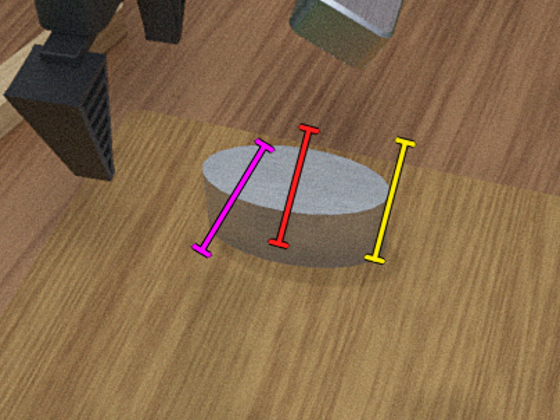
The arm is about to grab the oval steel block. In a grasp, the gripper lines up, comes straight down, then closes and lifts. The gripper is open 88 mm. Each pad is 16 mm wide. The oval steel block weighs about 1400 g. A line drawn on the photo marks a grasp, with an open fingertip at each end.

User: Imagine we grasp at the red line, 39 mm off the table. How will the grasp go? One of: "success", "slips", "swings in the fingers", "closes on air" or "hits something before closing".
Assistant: success
